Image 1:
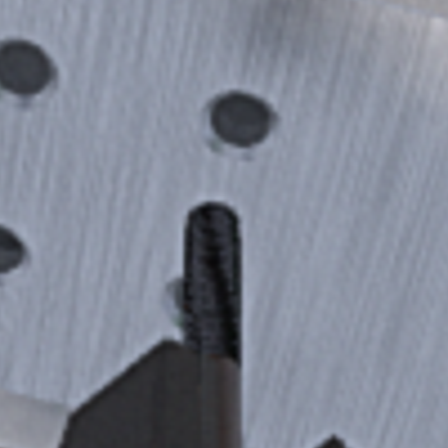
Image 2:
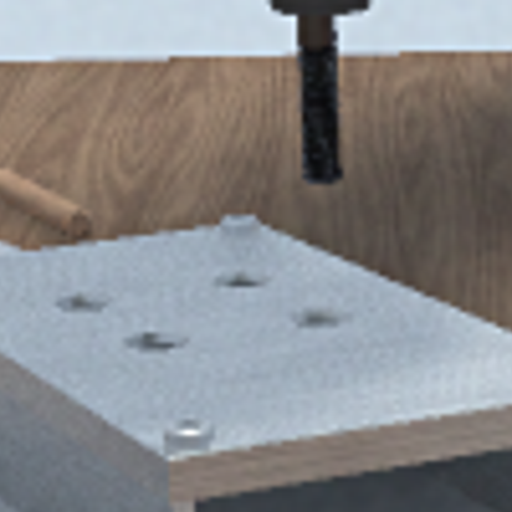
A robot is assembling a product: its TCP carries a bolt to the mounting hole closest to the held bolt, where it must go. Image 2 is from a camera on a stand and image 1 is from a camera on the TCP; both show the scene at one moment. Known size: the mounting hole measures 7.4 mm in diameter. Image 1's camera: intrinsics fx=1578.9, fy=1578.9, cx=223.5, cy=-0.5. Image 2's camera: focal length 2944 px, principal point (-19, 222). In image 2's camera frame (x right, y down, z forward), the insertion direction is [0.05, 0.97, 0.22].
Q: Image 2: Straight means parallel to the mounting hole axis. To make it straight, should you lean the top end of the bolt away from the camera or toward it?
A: away
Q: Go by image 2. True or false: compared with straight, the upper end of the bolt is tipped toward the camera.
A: True
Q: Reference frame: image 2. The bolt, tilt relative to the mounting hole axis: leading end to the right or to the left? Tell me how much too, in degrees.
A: 1° right
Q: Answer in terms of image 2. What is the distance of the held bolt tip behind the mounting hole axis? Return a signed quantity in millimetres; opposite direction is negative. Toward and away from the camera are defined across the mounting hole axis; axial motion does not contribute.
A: 1
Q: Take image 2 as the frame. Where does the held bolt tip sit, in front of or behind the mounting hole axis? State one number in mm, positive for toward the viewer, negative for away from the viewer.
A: -1
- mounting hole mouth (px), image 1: (239, 126)
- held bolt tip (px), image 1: (212, 221)
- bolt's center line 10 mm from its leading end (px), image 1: (212, 288)
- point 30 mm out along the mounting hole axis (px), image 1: (200, 277)
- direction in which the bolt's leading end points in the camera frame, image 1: [0.00, -0.56, 0.83]
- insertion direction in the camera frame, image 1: [0.14, -0.44, 0.89]
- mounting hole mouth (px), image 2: (321, 317)
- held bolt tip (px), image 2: (322, 178)
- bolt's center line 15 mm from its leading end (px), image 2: (318, 83)
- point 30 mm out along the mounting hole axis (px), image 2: (316, 120)
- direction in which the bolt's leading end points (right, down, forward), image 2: [0.09, 0.91, 0.40]
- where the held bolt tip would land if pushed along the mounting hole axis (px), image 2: (325, 316)
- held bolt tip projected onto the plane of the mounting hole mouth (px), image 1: (239, 119)
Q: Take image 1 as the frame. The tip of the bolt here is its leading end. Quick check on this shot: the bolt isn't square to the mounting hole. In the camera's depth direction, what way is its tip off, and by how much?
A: Toward the camera, 6°
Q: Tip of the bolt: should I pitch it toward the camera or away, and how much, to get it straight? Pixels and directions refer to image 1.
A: Away, 6°
